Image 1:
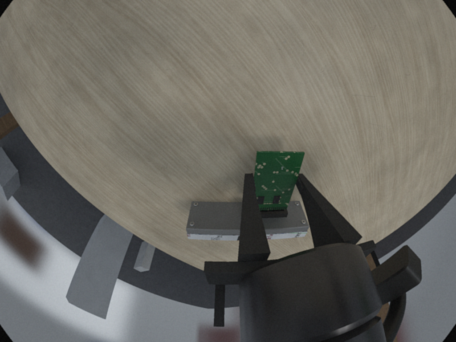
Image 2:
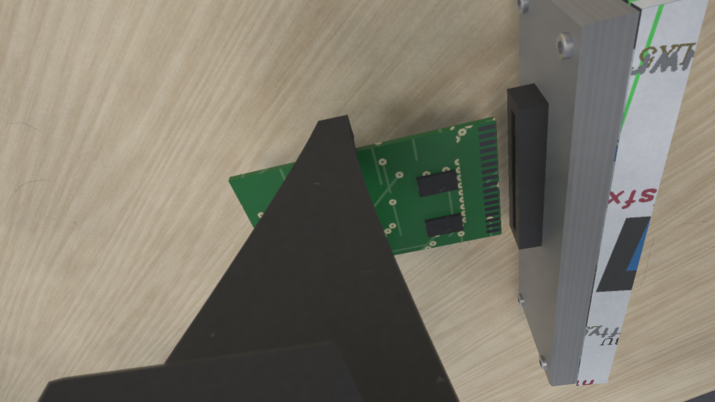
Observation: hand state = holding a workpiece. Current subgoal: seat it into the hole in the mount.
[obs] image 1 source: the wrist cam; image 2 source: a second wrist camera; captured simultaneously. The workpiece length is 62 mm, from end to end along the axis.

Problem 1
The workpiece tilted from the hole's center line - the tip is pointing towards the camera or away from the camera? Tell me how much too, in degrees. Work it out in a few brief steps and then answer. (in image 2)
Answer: If it were straight, the workpiece would be seen about 80° from end-on
It's seen about 79° from end-on
Its tail end leans 80 - 79 = 1° towards the camera, so its tip points away from the camera
=> 1 degree away
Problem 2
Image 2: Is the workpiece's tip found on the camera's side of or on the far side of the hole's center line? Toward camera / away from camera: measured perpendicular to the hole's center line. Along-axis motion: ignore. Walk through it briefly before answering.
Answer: Image 2: tip at (498, 181), hole at (513, 176)
Image 1: tip at (268, 209), hole at (265, 210)
Let g be the gap along the axis, d the offset away from image 2's camera, and s the offset downward in image 2
s ≈ 0.4 mm
In image 2 it looks 3.6 mm out along the axis: 0.98 g + 0.2 d = 3.6
In image 1 it looks 2.6 mm across the axis (right is positive): -0.85 d - 0.52 s = 2.6
Solving: g = 4.3 mm, d = -3.3 mm
=> Camera's side
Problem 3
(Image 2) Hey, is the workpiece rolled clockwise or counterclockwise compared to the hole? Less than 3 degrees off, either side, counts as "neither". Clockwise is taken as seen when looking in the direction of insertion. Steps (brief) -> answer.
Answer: Across its tip, its midline runs from (495, 117) to (501, 232)
Matched to the hole, that would run from (495, 118) to (500, 231)
So it's rolled about 1° counterclockwise
=> neither
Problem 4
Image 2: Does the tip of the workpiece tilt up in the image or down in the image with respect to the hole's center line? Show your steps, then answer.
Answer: Tip at (498, 181)
20 mm back along its center line: (417, 198)
If it were straight, that would be at (416, 195)
The difference has a component of 2.4 px down in the image
At about 4.0 px/mm, that's 2.4 / 4.0 = 0.6 mm
Its tail end leans asin(0.6 / 20) = 2° that way, so its tip points up in the image
=> Up
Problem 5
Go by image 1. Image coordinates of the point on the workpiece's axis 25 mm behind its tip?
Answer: (273, 190)
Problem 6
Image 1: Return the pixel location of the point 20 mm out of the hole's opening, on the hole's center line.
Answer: (269, 195)
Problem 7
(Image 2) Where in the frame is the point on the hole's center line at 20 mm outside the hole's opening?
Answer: (433, 191)
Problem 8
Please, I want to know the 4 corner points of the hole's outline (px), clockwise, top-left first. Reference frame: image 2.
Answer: (511, 109), (514, 115), (515, 232), (512, 224)
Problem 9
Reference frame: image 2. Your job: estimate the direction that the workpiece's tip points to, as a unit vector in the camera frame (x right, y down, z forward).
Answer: [0.97, -0.21, -0.12]
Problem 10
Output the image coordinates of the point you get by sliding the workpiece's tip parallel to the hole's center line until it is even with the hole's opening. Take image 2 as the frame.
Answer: (516, 177)
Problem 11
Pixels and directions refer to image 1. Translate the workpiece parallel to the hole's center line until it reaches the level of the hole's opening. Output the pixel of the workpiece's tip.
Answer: (267, 212)
